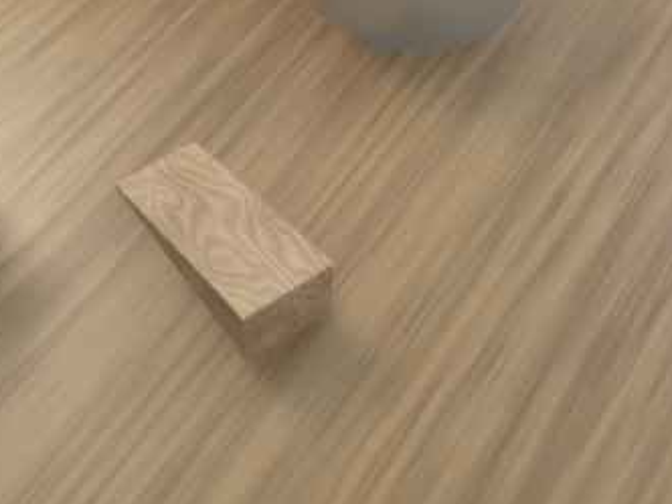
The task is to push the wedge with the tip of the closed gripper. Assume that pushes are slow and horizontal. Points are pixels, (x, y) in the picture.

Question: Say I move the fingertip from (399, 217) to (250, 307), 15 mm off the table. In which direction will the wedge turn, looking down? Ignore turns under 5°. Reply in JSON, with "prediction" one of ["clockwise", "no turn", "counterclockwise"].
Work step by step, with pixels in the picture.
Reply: In the picture, it goes mostly left.
The center of mass is at (237, 255). Projected to the push's height, it's at (236, 251).
The push's line passes below the center of mass.
Pushing left, below the center of mass, turns it clockwise.
Answer: {"prediction": "clockwise"}
